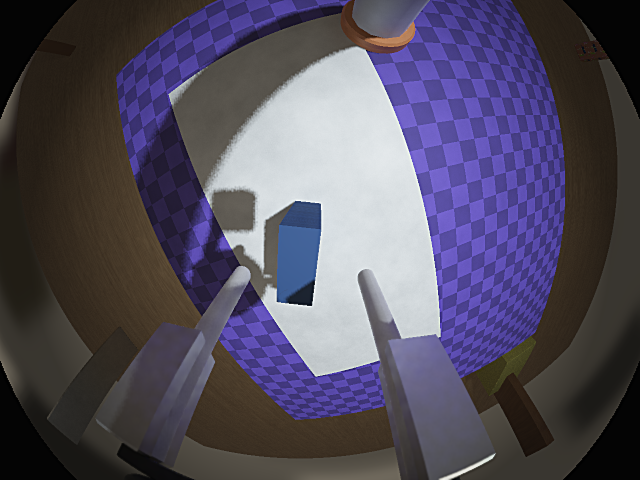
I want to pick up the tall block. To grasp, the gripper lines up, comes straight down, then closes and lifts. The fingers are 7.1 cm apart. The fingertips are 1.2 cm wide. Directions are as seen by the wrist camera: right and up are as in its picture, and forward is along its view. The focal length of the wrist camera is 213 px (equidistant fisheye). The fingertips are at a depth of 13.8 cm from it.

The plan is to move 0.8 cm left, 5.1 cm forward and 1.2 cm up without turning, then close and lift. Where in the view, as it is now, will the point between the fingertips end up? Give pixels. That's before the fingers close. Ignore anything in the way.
(298, 252)

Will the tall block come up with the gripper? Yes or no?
Yes
